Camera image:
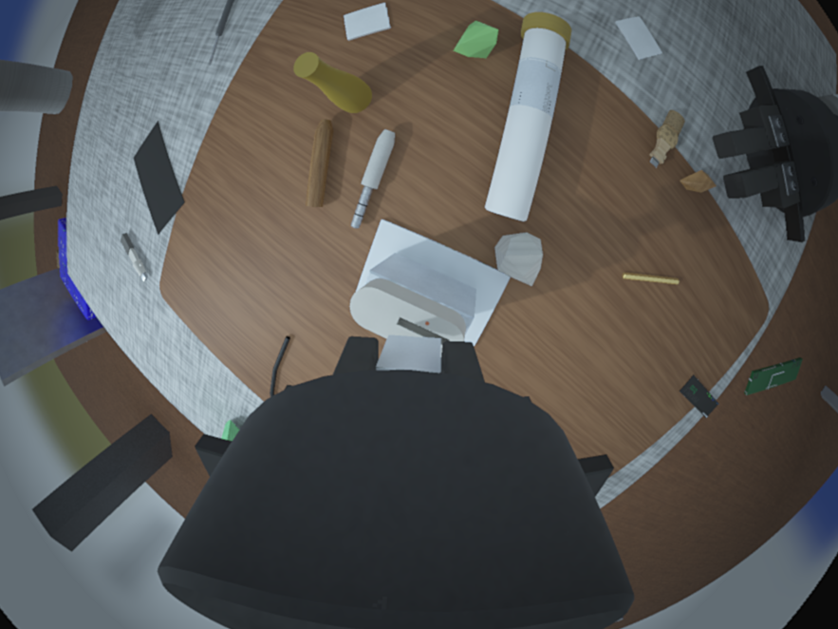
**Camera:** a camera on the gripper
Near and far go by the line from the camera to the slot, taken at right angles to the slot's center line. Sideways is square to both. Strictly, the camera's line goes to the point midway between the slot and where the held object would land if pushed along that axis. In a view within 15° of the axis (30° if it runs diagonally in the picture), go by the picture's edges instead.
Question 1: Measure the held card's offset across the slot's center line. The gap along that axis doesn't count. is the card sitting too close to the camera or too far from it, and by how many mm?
too far from the camera, 2 mm
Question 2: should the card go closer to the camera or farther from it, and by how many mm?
closer to the camera, 2 mm
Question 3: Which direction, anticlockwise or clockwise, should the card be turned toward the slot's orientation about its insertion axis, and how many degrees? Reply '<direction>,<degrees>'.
clockwise,20
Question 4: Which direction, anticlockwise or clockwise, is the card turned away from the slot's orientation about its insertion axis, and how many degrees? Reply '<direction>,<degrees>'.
anticlockwise,20
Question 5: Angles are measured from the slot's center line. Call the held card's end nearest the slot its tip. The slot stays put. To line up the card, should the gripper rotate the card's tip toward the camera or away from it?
Rotate the tip 5° toward the camera.
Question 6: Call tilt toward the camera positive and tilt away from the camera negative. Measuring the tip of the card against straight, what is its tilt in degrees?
-5°
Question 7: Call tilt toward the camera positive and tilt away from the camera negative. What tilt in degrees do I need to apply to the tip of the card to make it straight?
+5°
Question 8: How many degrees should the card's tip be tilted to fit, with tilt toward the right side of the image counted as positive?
6°
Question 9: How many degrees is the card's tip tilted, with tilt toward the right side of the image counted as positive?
-6°
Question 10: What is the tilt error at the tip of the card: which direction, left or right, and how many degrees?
Left, 6°
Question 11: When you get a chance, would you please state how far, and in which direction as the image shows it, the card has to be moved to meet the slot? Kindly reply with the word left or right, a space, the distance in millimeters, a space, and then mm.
right 2 mm
